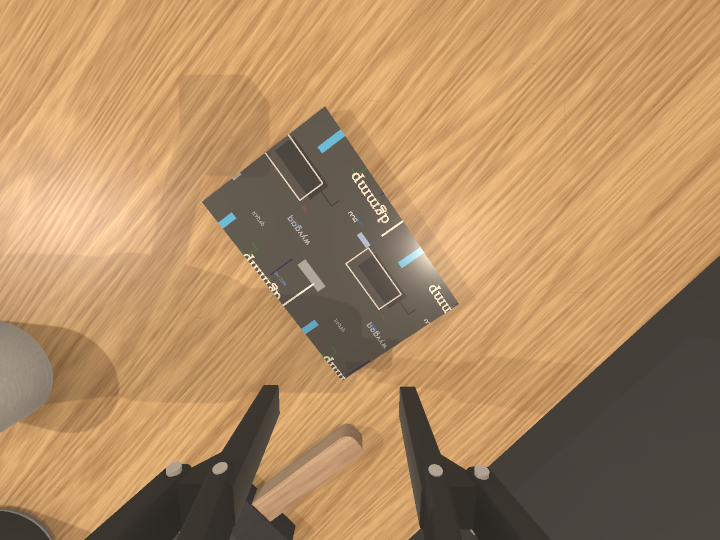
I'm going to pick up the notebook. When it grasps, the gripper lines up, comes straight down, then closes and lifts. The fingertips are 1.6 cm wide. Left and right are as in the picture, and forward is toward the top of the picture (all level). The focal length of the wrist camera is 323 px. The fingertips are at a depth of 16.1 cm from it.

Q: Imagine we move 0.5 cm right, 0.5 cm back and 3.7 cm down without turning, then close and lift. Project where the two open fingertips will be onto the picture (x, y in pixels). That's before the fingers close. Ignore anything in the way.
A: (303, 371) and (400, 372)

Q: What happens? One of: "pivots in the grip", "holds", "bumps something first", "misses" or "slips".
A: slips
